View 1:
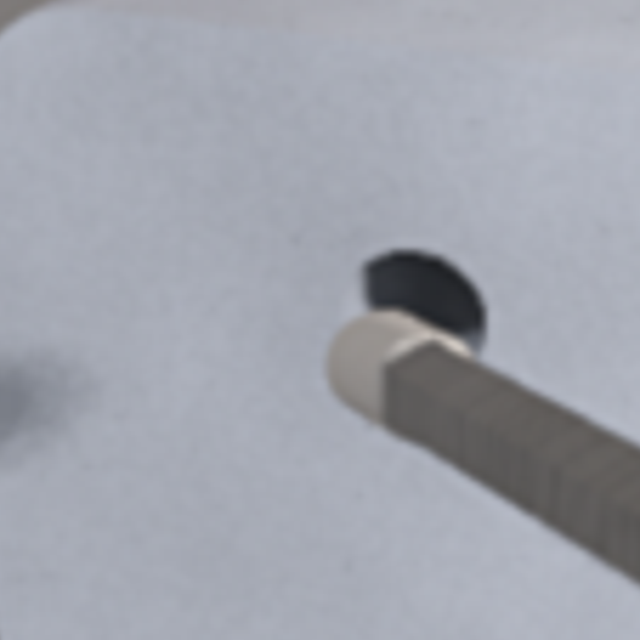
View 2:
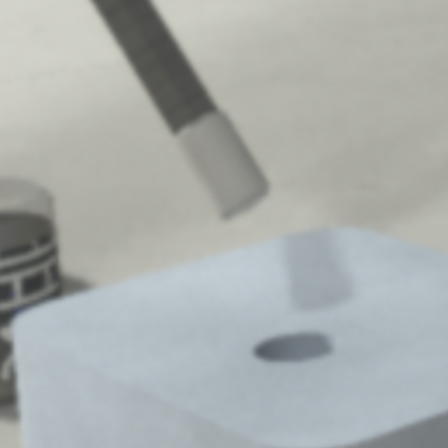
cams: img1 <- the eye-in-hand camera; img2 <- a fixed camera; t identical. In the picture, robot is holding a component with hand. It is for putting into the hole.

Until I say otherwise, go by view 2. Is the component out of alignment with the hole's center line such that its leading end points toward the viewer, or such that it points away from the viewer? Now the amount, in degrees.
21.7 degrees toward
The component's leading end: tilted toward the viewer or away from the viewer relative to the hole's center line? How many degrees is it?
21.7 degrees toward
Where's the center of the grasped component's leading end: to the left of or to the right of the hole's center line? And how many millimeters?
5 mm left
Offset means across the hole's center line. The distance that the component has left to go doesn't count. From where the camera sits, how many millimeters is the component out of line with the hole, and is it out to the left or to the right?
5 mm, to the left
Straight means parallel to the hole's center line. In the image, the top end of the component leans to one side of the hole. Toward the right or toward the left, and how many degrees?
Toward the left, 26.7°
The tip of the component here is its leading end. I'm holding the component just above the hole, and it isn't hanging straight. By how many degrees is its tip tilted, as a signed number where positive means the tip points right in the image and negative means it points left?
26.7°
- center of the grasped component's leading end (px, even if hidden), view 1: [377, 361]
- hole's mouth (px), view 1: [415, 317]
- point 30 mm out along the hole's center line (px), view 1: [301, 450]
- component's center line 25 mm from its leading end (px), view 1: [474, 417]
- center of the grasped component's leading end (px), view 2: [248, 207]
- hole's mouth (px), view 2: [296, 347]
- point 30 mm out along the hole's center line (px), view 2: [280, 143]
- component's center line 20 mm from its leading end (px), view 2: [176, 89]
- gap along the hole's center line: 21 mm
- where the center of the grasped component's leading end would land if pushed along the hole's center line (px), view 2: [260, 350]
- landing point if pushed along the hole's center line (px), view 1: [451, 275]
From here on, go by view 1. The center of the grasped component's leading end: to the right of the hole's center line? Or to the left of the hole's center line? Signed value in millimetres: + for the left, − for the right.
-4
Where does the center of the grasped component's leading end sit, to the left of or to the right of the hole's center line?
right
